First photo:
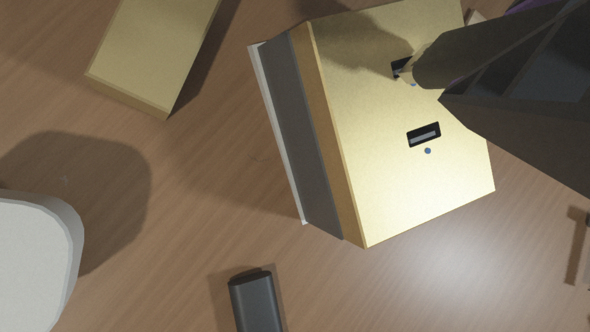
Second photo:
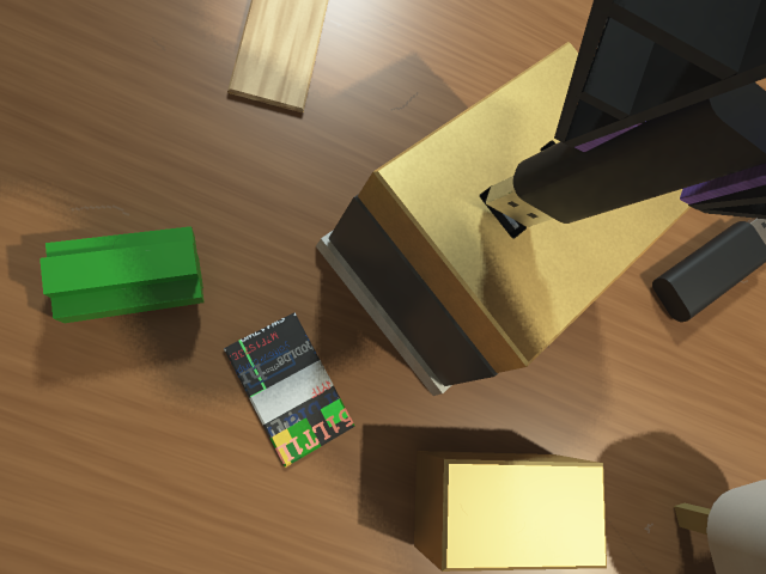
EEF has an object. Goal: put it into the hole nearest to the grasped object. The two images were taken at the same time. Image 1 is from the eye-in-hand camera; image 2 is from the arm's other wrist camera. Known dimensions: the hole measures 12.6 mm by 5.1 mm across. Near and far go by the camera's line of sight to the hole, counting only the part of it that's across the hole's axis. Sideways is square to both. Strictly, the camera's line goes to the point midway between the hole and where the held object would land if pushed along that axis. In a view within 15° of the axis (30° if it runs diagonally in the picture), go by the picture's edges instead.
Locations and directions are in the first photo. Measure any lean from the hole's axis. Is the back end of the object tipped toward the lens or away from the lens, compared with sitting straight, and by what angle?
Toward the lens, 10°
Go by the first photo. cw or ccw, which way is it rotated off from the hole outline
ccw
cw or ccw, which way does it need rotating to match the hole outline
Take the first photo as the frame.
cw
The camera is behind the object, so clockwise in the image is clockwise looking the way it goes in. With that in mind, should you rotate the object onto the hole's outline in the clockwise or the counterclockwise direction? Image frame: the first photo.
Rotate it in the clockwise direction.
